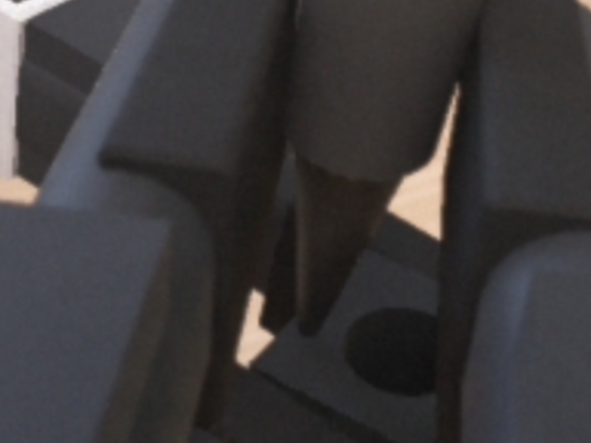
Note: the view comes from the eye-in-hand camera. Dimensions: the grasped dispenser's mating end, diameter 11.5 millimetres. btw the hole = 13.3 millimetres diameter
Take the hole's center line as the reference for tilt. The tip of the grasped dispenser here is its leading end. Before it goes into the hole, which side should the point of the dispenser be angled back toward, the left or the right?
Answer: It should be angled back toward the right.

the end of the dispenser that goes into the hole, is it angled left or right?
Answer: left

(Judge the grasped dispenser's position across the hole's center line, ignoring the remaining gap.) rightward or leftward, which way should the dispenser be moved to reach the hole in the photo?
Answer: rightward

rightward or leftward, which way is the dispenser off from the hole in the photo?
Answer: leftward

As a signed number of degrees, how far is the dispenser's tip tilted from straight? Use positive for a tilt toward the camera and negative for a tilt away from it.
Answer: -5.1°

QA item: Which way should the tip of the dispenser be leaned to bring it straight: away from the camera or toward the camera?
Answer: The tip should be leaned 5.1° toward the camera.
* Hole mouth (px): [404, 349]
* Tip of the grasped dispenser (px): [308, 328]
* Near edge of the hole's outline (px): [400, 395]
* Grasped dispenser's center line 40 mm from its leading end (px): [387, 19]
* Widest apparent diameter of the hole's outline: 125 px
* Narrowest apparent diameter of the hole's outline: 87 px
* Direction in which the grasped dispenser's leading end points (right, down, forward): [-0.22, 0.75, 0.62]
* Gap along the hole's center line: 1.0 mm
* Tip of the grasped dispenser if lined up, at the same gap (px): [406, 343]
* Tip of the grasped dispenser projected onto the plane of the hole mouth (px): [307, 335]
